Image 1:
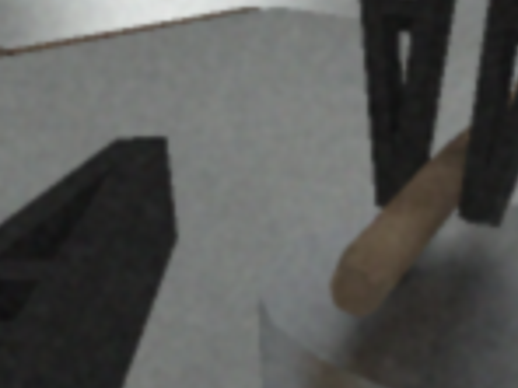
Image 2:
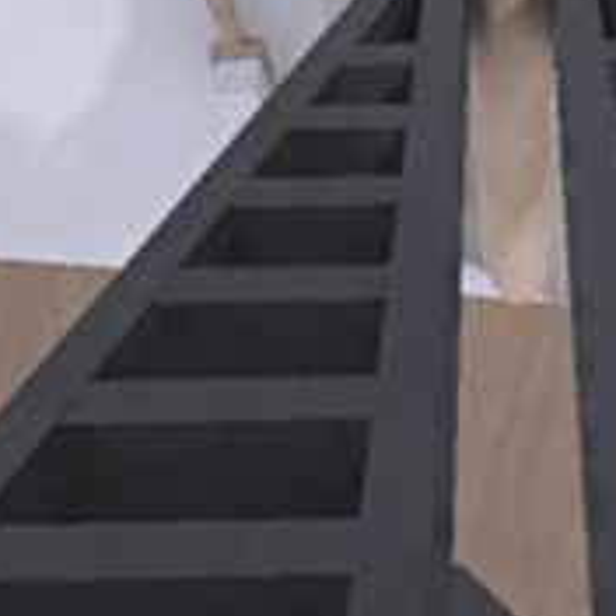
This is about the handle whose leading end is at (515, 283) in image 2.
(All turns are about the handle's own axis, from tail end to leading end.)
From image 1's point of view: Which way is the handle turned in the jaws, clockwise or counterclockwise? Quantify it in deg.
clockwise, 18 degrees
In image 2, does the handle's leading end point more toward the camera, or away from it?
away
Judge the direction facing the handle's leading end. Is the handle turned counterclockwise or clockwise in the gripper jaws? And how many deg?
clockwise, 18 degrees
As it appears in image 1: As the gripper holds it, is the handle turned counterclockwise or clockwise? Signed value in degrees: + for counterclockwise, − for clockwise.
-18
